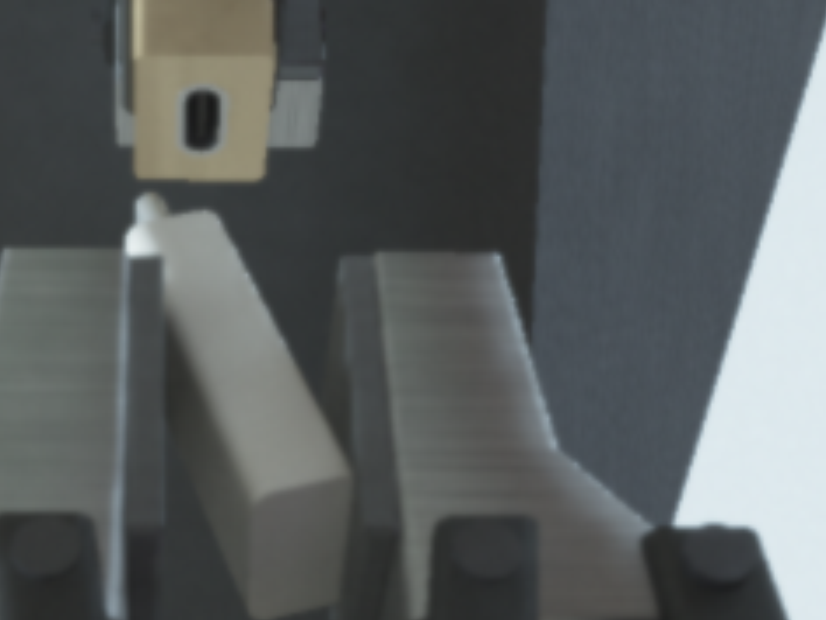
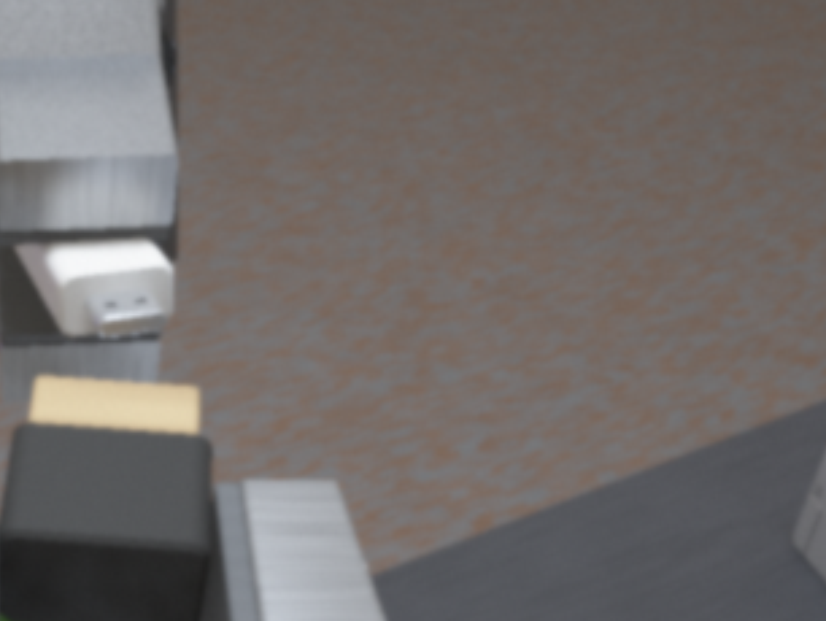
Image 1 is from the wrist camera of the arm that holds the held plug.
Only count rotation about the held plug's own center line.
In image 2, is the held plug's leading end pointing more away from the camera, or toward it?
Toward
